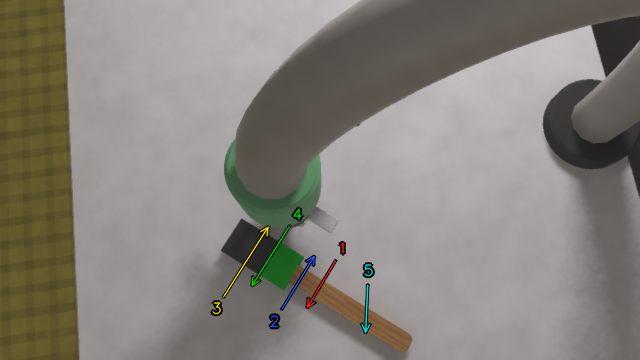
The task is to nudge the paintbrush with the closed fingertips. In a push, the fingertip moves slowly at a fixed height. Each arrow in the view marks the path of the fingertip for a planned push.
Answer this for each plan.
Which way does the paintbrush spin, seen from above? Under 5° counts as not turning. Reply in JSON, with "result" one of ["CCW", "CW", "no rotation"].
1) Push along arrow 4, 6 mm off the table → {"result": "CCW"}
